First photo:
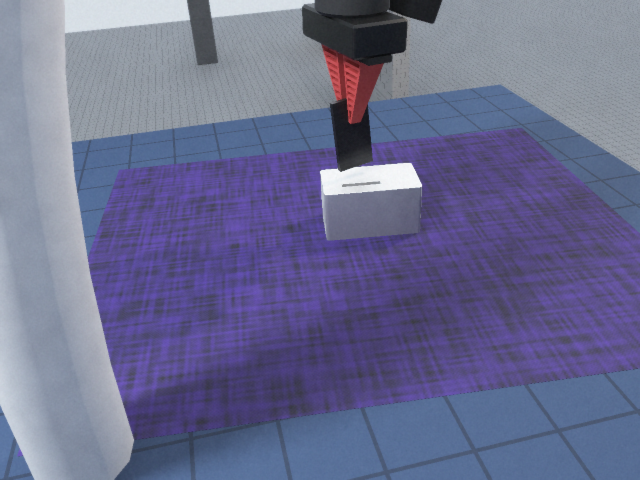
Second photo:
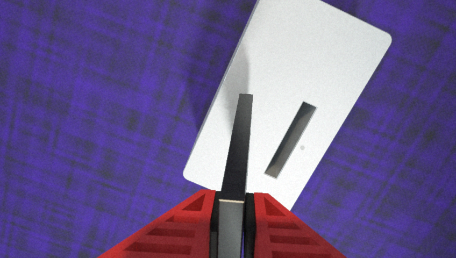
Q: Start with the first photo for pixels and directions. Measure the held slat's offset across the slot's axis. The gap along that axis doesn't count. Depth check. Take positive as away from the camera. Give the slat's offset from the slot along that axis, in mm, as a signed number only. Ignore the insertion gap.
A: +20.4
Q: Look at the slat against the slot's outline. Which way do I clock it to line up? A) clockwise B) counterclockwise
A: A
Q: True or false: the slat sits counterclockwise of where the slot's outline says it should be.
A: True.
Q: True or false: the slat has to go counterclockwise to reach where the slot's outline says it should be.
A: False.
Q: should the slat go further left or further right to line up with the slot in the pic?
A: further right
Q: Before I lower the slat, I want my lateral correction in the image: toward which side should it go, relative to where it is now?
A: The right.
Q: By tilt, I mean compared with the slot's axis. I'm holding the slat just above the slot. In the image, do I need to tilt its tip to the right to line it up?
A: No
